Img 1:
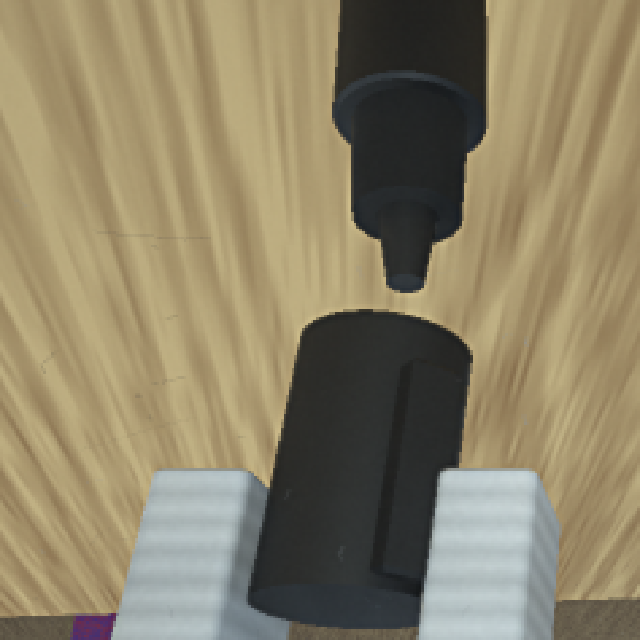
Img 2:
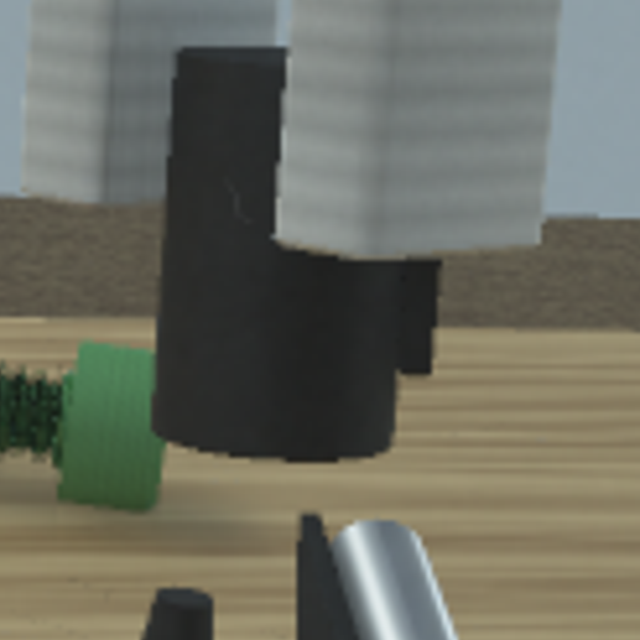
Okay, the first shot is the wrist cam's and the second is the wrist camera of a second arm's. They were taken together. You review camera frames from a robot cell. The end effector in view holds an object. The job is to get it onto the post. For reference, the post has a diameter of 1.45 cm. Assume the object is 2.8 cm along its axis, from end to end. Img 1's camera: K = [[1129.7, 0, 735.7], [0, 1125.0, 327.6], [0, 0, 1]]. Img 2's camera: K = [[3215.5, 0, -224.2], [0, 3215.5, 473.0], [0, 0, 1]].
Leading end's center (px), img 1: (388, 348)
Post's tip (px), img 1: (405, 283)
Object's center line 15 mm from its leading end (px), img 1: (366, 478)
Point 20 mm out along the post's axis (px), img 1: (400, 439)
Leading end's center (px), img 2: (270, 438)
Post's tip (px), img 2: (185, 596)
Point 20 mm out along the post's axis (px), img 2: (224, 337)
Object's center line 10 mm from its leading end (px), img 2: (280, 305)
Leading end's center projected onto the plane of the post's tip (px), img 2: (247, 588)
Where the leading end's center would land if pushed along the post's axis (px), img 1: (392, 255)

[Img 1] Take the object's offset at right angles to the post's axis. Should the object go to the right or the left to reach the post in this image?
The right

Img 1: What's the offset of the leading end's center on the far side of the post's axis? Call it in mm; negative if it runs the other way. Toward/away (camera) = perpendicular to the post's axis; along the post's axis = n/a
-6

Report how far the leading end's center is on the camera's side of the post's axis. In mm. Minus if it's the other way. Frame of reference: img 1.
6

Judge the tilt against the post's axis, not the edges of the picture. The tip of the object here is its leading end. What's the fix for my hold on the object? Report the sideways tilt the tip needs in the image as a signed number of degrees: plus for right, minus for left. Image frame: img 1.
-6°

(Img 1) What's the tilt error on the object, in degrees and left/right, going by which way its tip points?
6° right

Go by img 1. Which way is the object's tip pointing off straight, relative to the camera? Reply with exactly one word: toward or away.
toward

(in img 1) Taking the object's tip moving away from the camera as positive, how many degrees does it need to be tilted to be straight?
2°
